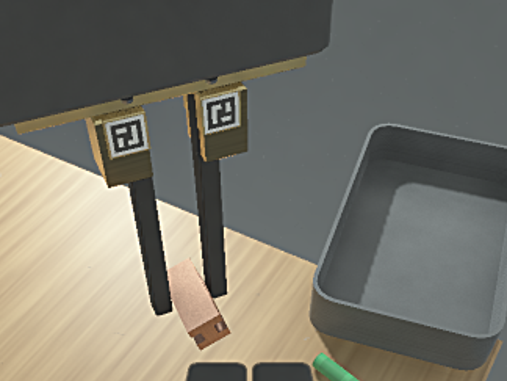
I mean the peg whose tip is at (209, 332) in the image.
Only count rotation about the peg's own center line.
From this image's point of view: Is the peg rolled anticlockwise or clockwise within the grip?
Anticlockwise
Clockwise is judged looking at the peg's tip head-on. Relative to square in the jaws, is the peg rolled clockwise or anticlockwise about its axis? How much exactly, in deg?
Anticlockwise, 18.6°
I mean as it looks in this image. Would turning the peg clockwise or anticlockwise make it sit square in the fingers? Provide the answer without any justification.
Clockwise
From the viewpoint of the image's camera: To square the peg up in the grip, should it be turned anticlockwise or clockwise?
Clockwise
